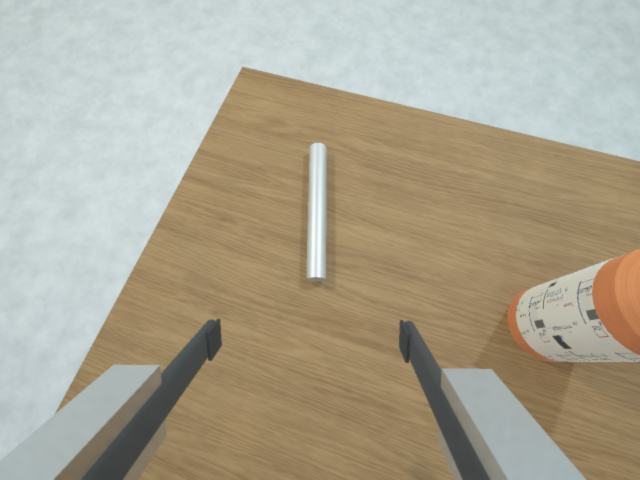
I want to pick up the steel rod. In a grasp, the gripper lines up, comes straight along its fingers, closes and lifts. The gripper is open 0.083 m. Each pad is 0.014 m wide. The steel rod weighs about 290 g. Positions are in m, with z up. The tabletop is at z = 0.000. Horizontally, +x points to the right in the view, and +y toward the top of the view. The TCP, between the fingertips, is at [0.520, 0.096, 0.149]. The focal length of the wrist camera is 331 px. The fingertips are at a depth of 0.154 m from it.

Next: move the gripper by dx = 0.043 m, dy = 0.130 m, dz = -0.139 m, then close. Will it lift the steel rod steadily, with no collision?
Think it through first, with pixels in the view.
Open fingertips: [320, 207] and [404, 207]
Their height above the table: 0.010 m
Way in: a finger hits the steel rod at [318, 215].
Answer: No

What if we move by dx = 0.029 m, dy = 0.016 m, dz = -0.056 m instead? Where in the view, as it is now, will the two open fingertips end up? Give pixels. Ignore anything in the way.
[295, 313] and [426, 314]

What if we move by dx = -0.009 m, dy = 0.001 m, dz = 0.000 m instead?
[202, 330] and [379, 331]

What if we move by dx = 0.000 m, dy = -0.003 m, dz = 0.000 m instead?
[220, 338] and [399, 340]

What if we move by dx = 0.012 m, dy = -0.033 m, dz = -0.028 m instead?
[254, 403] and [417, 405]

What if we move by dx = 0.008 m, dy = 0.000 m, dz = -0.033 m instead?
[253, 336] and [401, 337]

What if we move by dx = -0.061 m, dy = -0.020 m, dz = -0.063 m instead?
[154, 372] and [284, 374]

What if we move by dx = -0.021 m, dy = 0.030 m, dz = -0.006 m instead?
[190, 272] and [350, 273]
